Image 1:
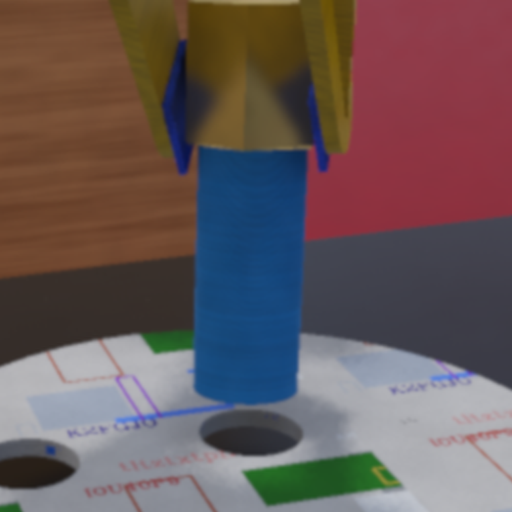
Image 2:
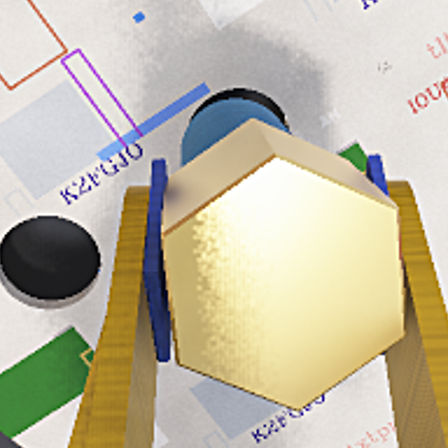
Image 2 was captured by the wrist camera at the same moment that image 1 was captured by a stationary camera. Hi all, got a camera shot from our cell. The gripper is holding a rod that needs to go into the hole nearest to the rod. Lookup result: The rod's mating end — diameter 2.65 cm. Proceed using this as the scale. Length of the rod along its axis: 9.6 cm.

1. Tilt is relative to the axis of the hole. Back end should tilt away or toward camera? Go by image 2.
away
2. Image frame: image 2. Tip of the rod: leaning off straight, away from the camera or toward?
Away
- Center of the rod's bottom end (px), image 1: (245, 388)
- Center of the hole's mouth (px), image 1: (250, 432)
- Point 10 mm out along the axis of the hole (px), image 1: (252, 397)
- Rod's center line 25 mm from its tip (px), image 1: (248, 292)
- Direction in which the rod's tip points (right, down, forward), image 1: [0.00, 0.94, 0.33]
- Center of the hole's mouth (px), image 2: (238, 139)
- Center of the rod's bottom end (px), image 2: (235, 152)
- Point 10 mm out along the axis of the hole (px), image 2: (242, 150)
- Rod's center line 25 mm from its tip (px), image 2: (243, 173)
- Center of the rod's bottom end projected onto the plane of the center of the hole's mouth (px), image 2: (230, 138)
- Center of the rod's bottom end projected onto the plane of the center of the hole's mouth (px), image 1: (243, 430)
